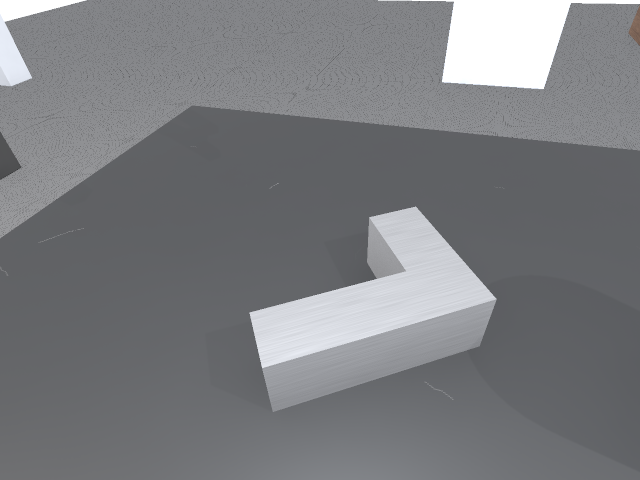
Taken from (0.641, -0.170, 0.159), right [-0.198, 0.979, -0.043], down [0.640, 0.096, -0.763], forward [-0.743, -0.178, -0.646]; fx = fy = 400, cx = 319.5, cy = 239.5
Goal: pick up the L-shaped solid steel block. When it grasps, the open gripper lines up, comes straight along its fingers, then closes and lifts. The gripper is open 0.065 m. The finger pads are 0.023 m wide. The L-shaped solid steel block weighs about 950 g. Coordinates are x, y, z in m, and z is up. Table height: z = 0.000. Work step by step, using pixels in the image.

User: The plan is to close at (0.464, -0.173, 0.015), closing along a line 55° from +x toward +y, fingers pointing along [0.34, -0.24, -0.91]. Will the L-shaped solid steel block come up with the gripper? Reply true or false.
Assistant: Open fingertips: (345, 209) and (436, 260)
Their height above the table: 0.015 m
Way in: a finger hits the L-shaped solid steel block at (440, 235).
Answer: false
